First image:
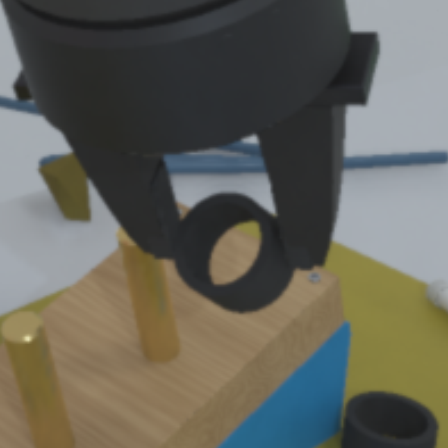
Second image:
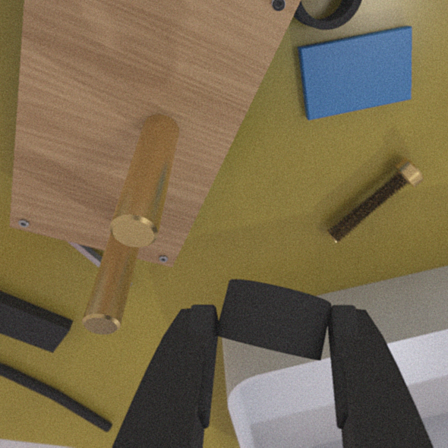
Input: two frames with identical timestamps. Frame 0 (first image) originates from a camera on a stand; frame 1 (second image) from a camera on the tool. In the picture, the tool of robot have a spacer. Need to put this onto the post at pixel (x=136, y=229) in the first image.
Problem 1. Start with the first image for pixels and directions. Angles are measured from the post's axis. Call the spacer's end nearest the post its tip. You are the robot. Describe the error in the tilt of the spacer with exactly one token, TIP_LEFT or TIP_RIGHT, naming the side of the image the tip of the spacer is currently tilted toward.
TIP_RIGHT
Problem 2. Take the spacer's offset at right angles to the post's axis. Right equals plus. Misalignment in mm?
29 mm
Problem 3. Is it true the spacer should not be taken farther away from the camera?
No
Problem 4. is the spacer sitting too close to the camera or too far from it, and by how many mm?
too close to the camera, 30 mm
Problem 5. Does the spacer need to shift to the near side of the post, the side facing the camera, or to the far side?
far
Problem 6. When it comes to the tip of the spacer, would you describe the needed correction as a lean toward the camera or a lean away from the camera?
Toward
